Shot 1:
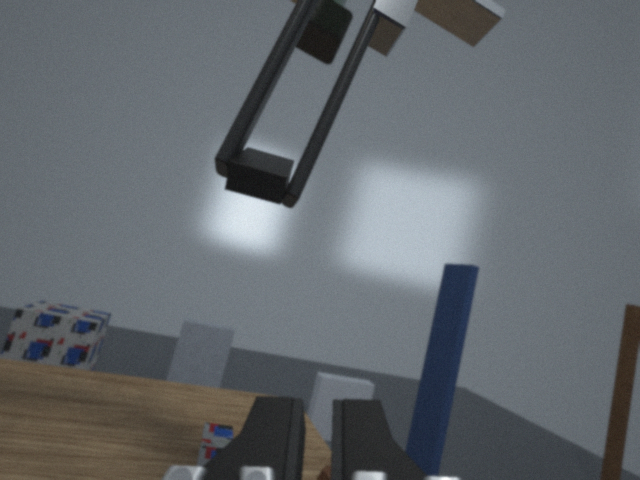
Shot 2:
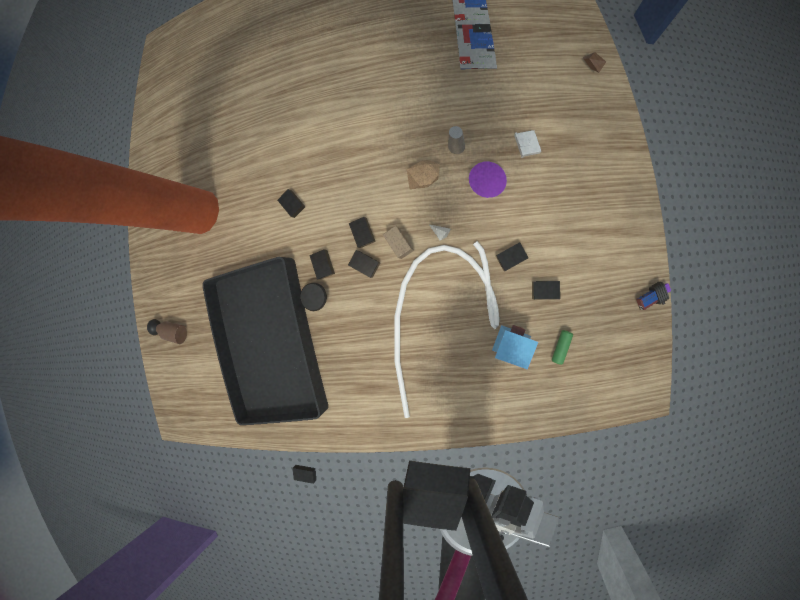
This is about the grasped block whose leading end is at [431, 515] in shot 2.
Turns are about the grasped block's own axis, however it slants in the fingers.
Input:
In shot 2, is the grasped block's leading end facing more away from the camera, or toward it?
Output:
Away
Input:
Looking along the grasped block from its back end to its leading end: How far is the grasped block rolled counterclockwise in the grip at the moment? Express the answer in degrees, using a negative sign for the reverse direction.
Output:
-11
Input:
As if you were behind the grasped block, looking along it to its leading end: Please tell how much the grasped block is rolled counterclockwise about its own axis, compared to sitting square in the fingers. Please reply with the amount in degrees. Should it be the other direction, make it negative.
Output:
-11
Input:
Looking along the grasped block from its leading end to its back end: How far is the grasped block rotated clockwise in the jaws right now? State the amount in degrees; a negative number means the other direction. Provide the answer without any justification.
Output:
-11
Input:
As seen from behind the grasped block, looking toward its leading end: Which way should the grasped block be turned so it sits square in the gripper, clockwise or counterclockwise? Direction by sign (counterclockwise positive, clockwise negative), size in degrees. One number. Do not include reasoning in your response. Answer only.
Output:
11
